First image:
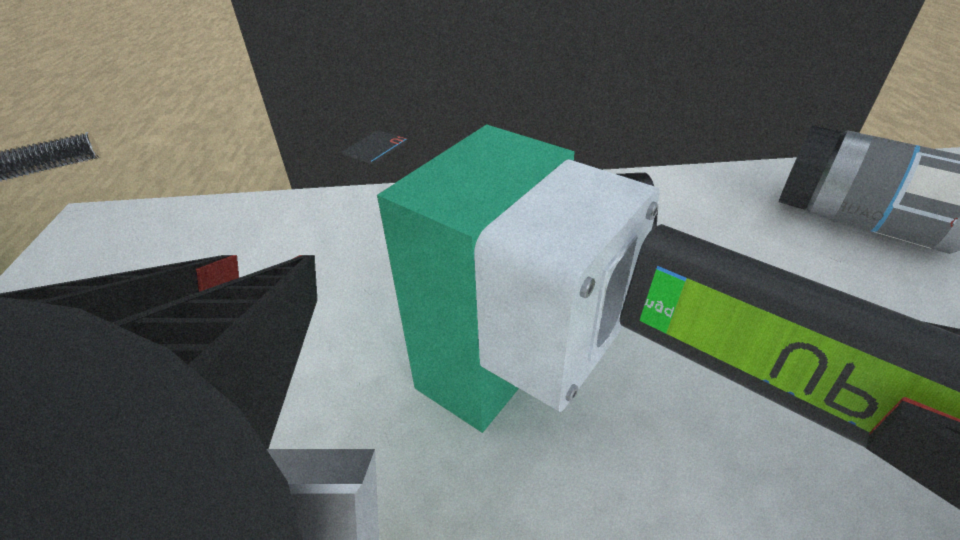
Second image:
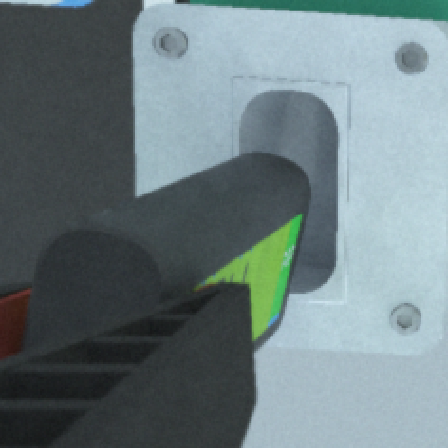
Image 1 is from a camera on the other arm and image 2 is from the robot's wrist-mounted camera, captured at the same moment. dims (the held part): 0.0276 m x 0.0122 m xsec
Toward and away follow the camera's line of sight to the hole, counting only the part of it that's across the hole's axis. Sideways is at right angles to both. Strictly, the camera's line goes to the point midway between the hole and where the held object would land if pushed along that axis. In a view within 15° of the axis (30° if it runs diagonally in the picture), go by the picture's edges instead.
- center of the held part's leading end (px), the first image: x=639, y=275
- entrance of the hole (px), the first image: x=614, y=300
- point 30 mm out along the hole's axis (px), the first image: x=736, y=354
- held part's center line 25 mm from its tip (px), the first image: x=744, y=321
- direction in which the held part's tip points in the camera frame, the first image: [-0.77, -0.40, 0.50]
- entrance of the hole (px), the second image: x=288, y=193
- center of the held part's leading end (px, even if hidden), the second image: x=255, y=247
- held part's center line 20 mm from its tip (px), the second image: x=217, y=274
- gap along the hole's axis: 4 mm
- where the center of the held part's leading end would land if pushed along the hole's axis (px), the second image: x=262, y=244
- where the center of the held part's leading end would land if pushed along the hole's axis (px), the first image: x=625, y=270
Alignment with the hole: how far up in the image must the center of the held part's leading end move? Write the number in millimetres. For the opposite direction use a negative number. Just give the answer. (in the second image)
5
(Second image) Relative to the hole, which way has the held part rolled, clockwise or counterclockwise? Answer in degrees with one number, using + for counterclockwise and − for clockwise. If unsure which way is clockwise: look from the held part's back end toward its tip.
-13
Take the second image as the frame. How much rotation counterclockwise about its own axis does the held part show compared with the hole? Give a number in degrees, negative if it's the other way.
-13
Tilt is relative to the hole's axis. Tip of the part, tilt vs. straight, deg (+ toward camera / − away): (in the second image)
-2°
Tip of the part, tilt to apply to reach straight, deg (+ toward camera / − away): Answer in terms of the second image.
2°
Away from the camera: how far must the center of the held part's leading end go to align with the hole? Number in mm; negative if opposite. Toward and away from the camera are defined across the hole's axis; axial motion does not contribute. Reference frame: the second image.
-7
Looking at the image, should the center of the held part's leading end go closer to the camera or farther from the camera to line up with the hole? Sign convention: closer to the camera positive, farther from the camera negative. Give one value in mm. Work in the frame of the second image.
7
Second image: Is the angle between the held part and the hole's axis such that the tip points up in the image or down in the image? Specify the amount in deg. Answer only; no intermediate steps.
2 degrees up
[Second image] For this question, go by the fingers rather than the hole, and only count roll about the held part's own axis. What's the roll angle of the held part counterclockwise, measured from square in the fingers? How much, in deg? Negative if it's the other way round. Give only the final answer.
-16
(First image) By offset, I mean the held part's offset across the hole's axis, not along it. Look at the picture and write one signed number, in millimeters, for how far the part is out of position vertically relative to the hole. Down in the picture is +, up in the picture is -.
-8 mm
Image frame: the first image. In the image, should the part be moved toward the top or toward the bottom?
Bottom
